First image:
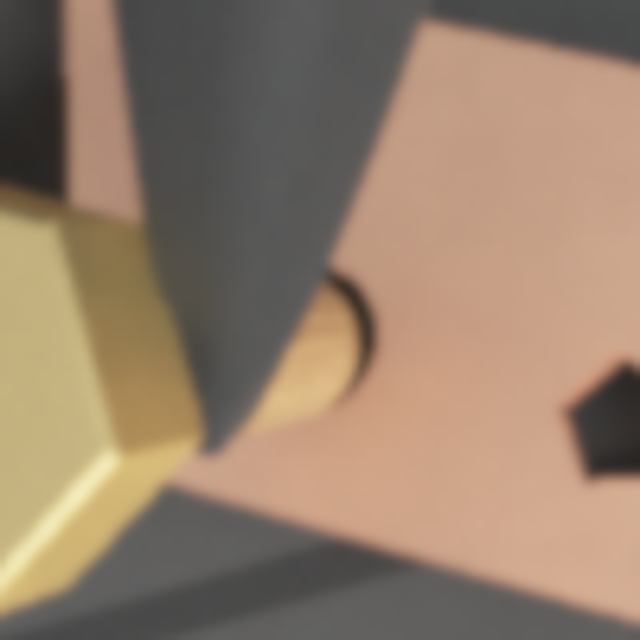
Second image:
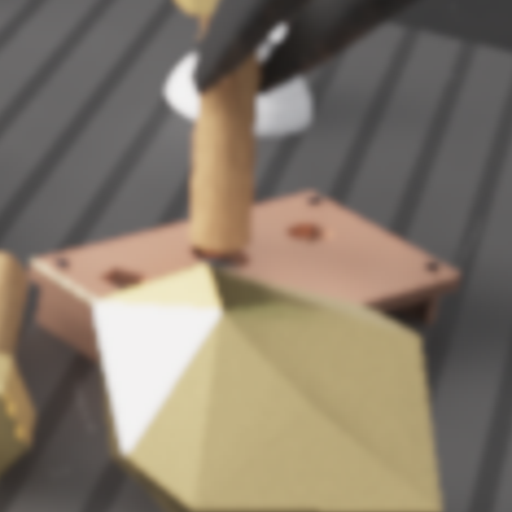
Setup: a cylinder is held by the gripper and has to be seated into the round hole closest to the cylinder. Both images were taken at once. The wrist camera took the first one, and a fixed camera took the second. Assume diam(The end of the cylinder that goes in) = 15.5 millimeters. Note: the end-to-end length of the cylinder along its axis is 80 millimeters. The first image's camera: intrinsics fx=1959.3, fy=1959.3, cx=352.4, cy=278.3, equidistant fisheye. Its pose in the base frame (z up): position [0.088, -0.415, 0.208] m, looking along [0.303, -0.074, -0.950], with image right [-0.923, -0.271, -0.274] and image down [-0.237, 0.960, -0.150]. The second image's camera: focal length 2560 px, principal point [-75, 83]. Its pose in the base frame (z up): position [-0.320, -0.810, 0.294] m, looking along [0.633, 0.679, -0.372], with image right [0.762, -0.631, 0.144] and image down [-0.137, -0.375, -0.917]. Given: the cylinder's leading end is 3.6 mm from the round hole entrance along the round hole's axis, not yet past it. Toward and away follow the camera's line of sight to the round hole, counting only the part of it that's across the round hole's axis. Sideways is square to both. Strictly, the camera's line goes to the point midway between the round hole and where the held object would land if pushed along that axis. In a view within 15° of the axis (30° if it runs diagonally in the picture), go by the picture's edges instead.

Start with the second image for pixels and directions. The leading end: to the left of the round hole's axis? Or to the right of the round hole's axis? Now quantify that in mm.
left, 0.7 mm

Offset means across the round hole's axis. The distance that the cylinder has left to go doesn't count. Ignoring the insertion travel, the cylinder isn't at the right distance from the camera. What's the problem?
It's too far from the camera.

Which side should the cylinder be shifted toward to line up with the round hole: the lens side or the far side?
the lens side

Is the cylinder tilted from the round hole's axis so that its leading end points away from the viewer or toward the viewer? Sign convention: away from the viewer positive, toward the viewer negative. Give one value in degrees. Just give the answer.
-4

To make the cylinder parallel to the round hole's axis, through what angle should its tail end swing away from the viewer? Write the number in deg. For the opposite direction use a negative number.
-4

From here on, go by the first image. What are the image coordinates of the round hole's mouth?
[303, 337]

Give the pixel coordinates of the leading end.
[283, 344]

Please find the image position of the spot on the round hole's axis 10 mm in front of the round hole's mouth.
[273, 324]

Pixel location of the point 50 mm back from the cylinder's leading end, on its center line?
[87, 370]

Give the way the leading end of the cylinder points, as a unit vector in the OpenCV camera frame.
[0.27, -0.01, 0.96]

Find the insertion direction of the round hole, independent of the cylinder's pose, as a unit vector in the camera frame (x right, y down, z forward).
[0.27, 0.15, 0.95]

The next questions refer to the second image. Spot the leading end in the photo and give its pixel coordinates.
[220, 240]

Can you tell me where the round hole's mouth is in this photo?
[220, 255]

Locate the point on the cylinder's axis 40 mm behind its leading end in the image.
[228, 93]

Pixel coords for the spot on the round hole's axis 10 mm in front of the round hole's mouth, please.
[227, 221]

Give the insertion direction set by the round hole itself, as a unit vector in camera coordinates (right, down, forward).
[-0.14, 0.92, 0.37]

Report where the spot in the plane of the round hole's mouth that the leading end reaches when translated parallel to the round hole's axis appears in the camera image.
[218, 252]

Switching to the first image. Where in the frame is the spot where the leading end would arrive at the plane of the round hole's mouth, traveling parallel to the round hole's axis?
[294, 349]

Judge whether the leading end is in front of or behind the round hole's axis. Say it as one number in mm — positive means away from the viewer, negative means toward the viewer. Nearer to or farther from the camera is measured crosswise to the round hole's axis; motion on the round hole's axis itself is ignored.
+0.5

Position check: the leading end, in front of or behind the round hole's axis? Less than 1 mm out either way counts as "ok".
ok
